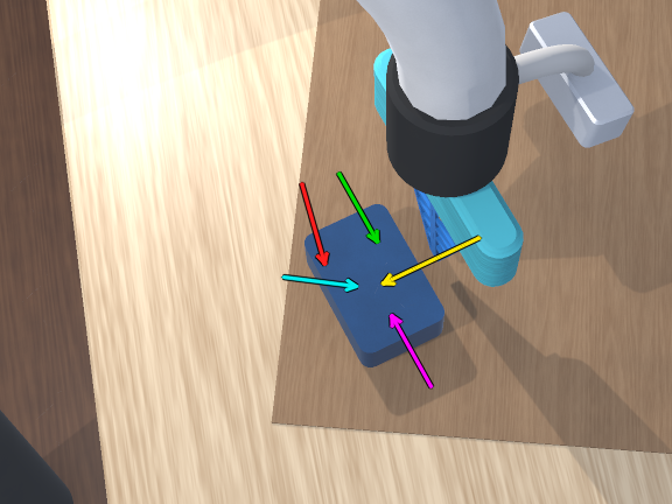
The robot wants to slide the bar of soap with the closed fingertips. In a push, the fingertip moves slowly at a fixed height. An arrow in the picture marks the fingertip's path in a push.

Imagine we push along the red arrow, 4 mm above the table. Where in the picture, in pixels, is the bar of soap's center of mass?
(373, 285)

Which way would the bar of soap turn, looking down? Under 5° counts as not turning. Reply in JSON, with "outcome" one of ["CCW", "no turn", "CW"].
{"outcome": "CCW"}
